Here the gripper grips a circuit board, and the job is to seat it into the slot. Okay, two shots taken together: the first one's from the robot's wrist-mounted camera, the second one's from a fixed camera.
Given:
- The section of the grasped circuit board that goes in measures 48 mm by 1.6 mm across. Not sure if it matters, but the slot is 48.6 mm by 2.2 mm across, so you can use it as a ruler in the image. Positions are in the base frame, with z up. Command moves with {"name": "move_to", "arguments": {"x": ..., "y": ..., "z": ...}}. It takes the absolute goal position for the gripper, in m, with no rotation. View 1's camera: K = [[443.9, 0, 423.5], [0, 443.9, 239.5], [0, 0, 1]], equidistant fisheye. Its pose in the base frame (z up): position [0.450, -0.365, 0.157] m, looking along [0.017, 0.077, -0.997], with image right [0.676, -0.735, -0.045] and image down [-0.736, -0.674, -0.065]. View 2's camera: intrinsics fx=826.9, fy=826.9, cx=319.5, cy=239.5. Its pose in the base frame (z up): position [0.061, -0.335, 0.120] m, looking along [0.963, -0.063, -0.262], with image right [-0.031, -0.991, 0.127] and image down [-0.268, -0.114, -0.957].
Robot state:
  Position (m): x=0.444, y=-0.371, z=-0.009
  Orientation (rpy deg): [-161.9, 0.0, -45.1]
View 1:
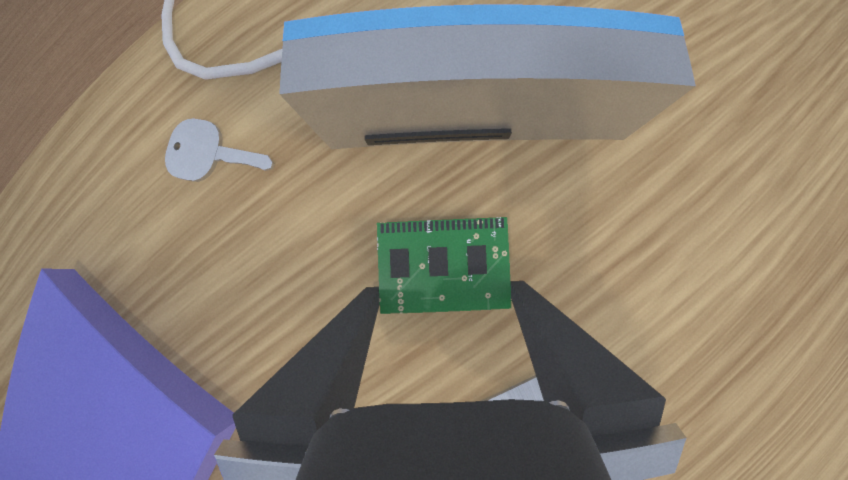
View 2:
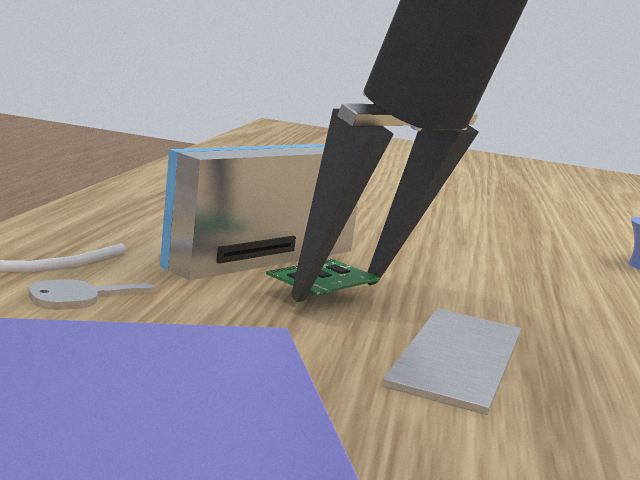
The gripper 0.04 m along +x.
{"name": "move_to", "arguments": {"x": 0.484, "y": -0.371, "z": -0.009}}
